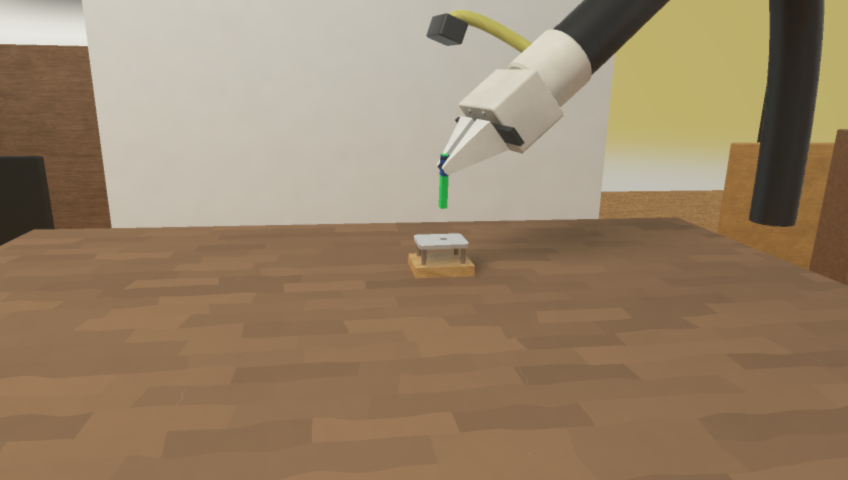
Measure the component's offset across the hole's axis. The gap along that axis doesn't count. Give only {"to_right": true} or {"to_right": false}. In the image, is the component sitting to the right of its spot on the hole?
{"to_right": false}

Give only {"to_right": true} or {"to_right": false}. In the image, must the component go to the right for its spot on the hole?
{"to_right": true}

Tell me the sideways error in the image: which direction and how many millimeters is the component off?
Left, 1.8 mm

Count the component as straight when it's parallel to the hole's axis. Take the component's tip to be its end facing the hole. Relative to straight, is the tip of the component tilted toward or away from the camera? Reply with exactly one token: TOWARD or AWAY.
AWAY

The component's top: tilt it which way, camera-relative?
Away from the camera.

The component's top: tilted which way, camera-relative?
Toward the camera.
